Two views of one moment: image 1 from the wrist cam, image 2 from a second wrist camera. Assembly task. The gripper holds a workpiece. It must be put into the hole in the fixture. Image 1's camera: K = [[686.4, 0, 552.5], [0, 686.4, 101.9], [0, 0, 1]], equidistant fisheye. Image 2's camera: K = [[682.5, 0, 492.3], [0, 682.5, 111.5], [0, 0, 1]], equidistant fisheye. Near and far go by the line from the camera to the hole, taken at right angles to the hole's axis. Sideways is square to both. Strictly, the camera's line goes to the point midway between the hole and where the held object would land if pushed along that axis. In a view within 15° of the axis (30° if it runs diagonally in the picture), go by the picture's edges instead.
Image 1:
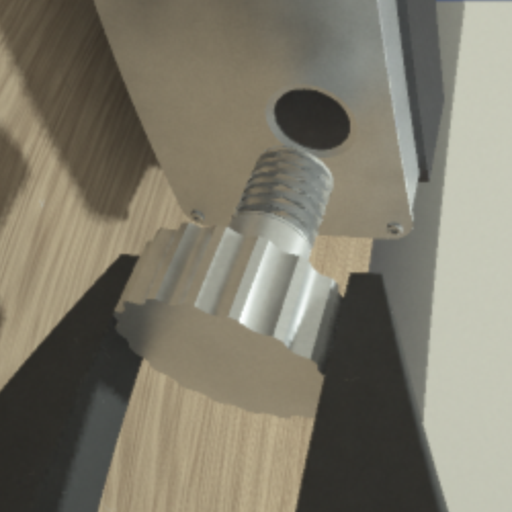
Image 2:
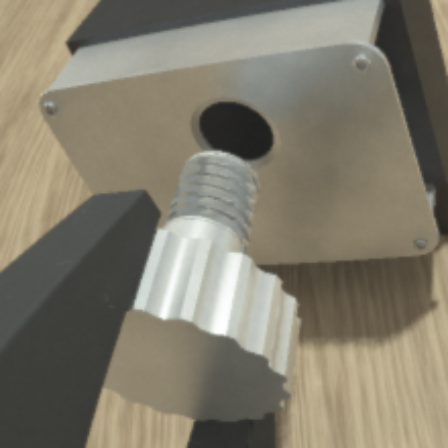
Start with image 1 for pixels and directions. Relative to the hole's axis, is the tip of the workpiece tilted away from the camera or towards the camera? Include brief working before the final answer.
If it were straight, the workpiece would be seen about 49° from end-on
It's seen about 53° from end-on
Its back end leans 53 - 49 = 4° away from the camera, so its tip points towards the camera
=> towards

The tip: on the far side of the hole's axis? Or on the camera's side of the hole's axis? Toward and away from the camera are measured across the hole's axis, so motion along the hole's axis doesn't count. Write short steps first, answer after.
Image 1: tip at (295, 172), hole at (310, 122)
Image 2: tip at (222, 178), hole at (234, 134)
Let g be the gap along the axis, d the offset away from image 1's camera, and s the offset to the right in image 1
s ≈ 0.9 mm
In image 1 it looks 12.5 mm out along the axis: 0.71 g + 0.71 d = 12.5
In image 2 it looks 1.2 mm across the axis (right is positive): 0.98 d - 0.2 s = 1.2
Solving: g = 16.2 mm, d = 1.4 mm
=> far side
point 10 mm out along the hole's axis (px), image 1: (300, 149)
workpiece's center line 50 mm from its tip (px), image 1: (227, 357)
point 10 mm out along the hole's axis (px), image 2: (224, 161)
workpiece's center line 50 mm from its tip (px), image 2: (173, 364)
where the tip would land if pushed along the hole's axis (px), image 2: (240, 133)
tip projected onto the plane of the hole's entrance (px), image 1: (312, 127)

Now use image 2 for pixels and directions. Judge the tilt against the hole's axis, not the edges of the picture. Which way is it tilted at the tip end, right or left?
left

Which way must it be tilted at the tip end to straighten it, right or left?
right
